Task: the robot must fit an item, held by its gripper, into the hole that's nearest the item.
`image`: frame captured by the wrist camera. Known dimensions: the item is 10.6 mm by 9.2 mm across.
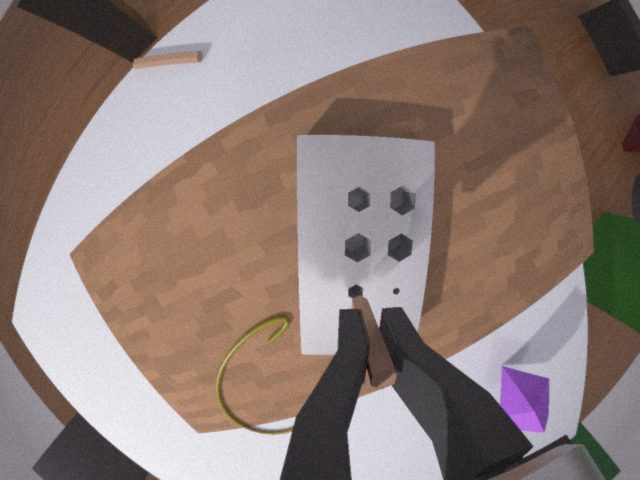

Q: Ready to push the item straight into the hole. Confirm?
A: Yes. It's lined up and straight, so slide it straight in.
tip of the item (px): (359, 303)
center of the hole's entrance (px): (356, 292)
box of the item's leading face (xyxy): [351, 295, 367, 310]
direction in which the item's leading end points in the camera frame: [-0.01, -0.23, 0.97]
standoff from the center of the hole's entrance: 15.5 mm
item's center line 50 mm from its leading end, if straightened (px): (375, 356)
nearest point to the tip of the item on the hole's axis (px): (359, 303)
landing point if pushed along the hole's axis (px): (356, 292)
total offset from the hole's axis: 0.0 mm
